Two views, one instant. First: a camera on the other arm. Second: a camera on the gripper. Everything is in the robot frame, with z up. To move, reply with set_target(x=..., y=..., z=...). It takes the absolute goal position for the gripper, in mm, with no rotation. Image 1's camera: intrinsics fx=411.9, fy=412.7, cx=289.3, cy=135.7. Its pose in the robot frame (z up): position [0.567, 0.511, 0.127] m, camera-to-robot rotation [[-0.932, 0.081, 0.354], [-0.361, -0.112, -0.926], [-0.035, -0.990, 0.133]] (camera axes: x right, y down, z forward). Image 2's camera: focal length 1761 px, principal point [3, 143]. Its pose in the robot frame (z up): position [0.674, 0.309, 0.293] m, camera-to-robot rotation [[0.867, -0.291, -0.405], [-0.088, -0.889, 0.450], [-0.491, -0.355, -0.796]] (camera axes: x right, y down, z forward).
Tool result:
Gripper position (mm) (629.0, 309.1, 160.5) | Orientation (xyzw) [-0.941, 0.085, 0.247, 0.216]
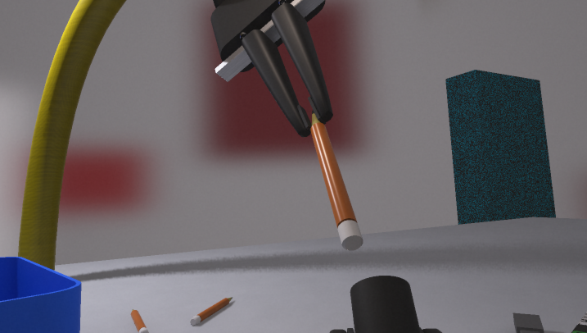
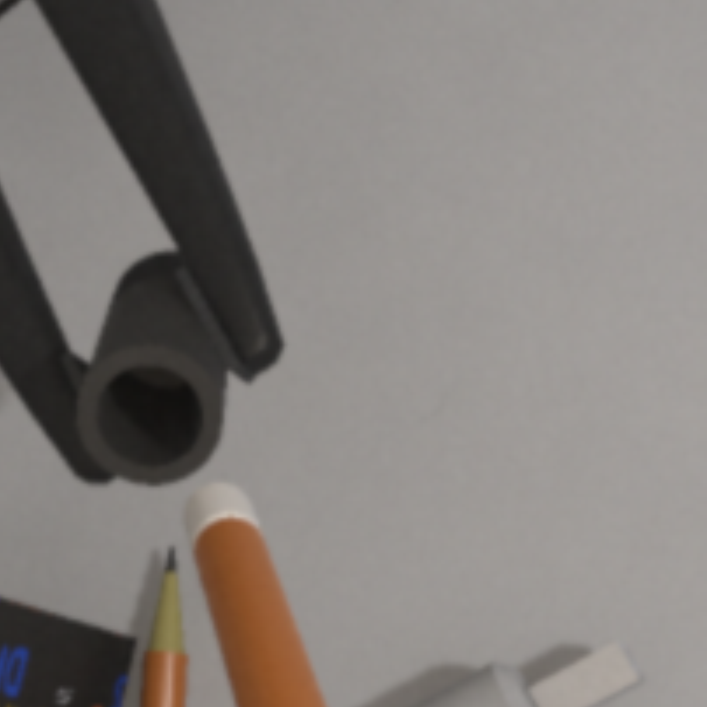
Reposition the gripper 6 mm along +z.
set_target(x=629.0, y=309.1, z=166.5)
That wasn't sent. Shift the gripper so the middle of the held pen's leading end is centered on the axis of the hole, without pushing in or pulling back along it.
set_target(x=621.9, y=313.4, z=165.6)
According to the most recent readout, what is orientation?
[-0.941, 0.085, 0.247, 0.216]
